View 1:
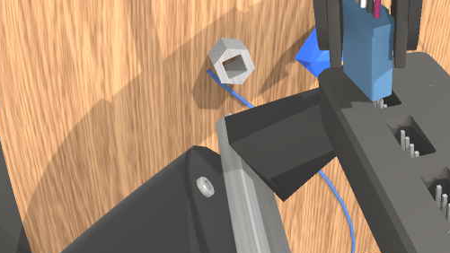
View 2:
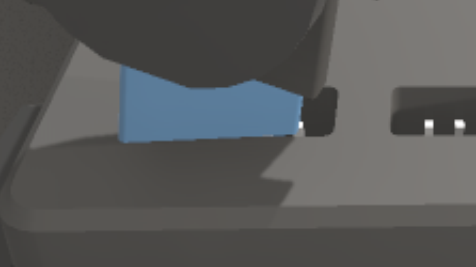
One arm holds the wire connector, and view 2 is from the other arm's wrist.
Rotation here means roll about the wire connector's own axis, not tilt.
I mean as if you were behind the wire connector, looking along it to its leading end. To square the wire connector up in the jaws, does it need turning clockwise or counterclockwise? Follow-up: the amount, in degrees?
Clockwise, 30°

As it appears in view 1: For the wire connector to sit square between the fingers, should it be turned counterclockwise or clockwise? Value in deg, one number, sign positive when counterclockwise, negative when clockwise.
-30

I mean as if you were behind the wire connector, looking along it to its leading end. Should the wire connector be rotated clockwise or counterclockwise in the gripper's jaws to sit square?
Clockwise

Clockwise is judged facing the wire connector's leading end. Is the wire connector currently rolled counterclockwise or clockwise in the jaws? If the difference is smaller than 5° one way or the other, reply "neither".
Clockwise
